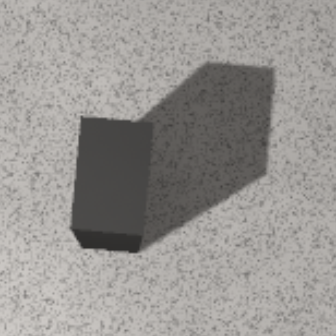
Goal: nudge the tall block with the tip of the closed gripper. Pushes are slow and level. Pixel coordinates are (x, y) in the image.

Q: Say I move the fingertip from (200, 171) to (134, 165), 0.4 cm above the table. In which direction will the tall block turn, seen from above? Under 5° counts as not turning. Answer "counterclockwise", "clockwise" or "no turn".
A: counterclockwise
